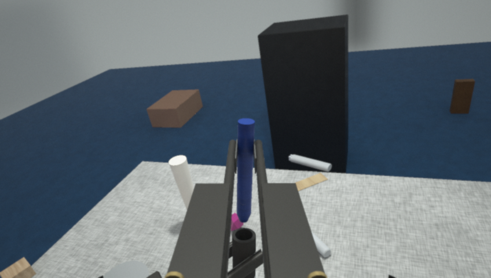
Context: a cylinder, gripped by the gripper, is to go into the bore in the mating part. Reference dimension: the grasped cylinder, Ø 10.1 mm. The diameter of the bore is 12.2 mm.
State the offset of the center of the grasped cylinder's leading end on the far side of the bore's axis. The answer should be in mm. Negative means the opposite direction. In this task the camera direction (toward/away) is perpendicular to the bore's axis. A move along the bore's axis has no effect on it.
5.4

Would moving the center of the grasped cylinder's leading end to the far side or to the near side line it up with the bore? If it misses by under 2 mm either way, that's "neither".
near side

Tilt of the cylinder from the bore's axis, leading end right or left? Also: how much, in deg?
left, 1.5 degrees

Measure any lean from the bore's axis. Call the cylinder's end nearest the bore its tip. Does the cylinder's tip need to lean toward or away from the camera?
It needs to lean toward the camera.

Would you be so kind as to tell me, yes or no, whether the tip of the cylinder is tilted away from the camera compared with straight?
Yes

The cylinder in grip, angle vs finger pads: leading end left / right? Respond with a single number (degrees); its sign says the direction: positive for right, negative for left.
-1.5
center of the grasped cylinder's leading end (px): (243, 219)
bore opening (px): (243, 234)
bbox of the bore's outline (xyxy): [235, 229, 252, 240]
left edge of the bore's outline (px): (235, 234)
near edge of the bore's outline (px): (243, 240)
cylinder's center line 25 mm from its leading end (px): (244, 189)
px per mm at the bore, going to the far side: 0.9
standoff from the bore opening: 8.3 mm
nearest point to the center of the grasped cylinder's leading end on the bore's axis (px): (243, 224)
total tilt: 5.3 degrees
